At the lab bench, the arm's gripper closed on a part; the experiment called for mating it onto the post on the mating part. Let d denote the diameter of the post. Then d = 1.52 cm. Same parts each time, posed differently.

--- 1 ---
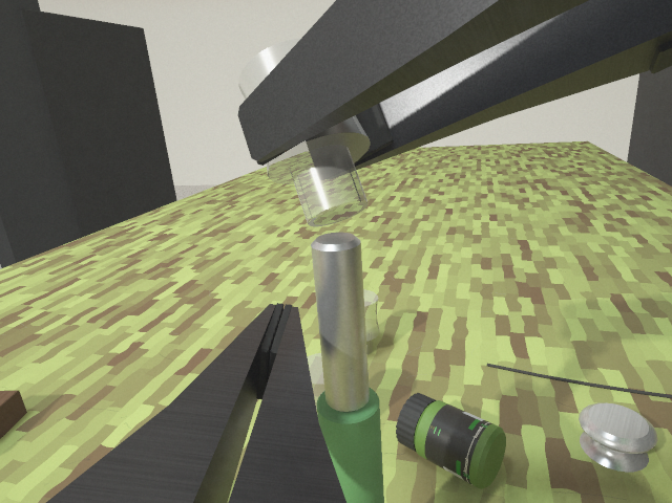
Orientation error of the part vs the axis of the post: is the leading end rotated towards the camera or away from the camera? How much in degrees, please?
29° towards

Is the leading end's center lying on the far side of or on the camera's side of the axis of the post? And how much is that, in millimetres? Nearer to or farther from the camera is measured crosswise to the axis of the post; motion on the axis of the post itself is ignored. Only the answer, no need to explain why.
2.6 mm to the far side
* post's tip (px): [335, 238]

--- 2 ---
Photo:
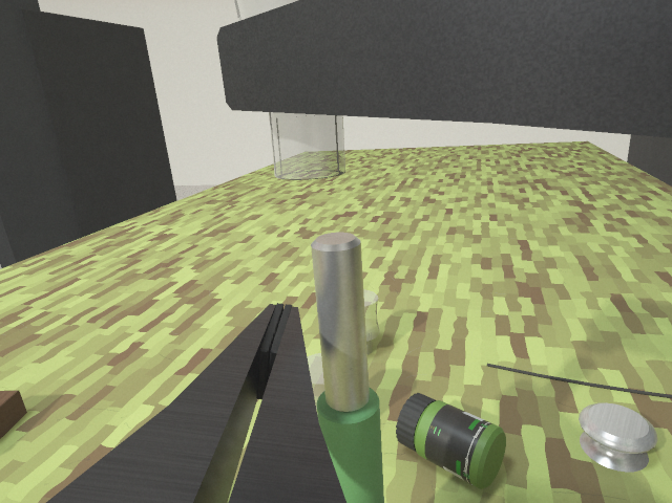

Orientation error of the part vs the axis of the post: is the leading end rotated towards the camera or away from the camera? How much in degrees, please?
2° towards

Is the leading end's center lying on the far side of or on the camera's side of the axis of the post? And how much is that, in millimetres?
5.6 mm to the camera's side
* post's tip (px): [335, 238]

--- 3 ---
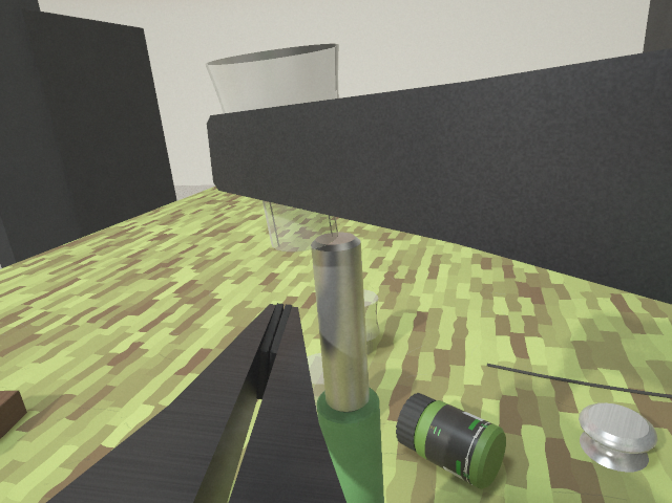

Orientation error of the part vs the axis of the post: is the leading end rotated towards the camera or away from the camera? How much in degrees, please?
2° away

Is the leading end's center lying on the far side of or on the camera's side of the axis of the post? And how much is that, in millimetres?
5.9 mm to the camera's side
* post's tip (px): [335, 238]

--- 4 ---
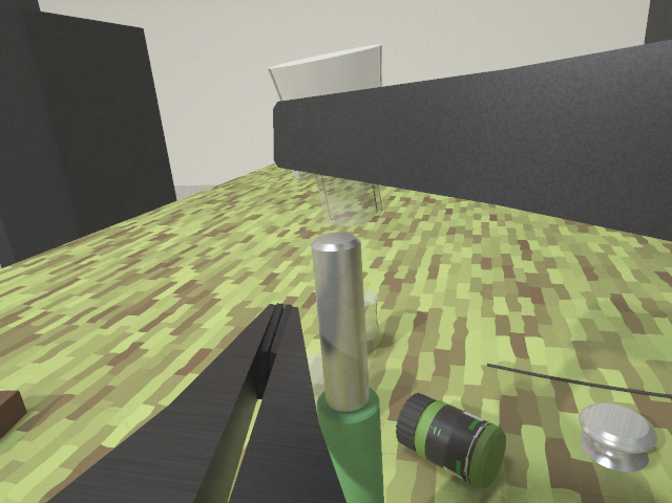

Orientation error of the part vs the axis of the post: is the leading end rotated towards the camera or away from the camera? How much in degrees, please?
6° away

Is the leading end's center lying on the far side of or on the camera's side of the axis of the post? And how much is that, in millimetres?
15.1 mm to the far side
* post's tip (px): [335, 238]

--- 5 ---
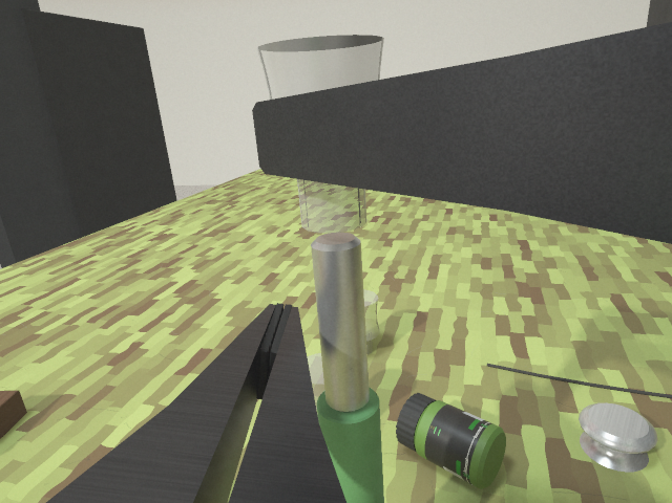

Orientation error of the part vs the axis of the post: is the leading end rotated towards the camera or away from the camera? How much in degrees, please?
0°

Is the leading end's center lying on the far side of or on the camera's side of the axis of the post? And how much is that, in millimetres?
0.0 mm
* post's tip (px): [335, 238]

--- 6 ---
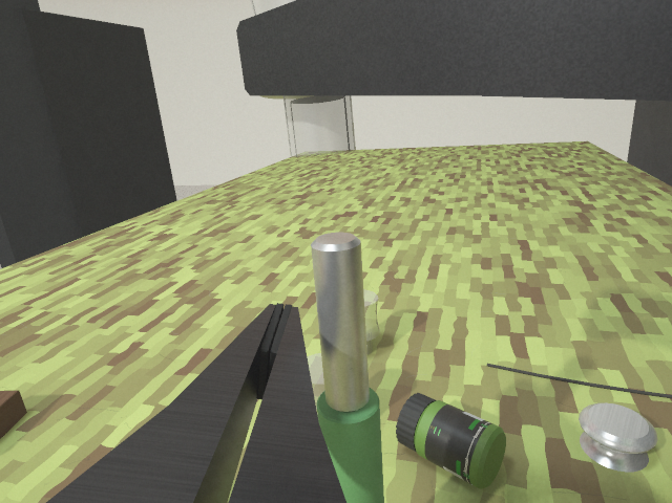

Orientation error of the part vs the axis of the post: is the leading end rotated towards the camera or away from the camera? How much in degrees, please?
8° towards

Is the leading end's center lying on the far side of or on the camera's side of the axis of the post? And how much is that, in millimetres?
5.1 mm to the far side
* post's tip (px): [335, 238]

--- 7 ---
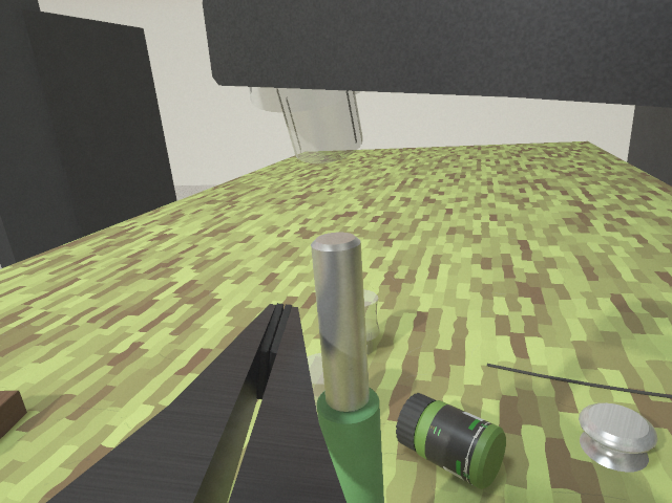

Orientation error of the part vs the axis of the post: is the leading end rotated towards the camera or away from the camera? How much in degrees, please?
22° away

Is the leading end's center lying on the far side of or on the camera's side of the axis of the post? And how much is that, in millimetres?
1.6 mm to the camera's side
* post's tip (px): [335, 238]
